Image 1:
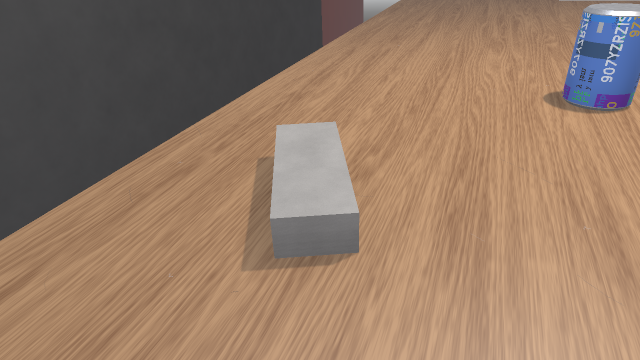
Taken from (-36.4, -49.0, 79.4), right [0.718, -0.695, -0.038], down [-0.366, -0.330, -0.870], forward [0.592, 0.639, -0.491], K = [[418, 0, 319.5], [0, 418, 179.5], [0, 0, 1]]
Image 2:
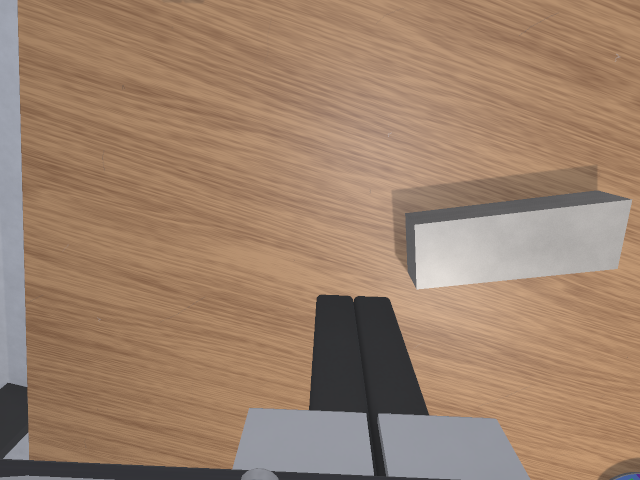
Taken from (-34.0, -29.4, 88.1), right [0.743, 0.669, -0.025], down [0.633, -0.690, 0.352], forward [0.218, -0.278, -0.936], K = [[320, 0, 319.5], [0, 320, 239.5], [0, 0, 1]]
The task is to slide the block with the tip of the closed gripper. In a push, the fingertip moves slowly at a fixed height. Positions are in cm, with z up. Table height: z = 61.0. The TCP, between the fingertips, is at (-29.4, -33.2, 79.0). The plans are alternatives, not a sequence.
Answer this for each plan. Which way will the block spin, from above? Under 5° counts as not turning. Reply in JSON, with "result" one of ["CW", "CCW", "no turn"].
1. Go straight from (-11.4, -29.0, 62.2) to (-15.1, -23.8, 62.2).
{"result": "CCW"}
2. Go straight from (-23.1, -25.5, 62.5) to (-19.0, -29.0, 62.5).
{"result": "CCW"}
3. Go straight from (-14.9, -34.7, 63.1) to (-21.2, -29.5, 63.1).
{"result": "CW"}
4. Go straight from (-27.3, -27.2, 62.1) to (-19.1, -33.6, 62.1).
{"result": "CCW"}
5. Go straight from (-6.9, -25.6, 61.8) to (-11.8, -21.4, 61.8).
{"result": "CCW"}
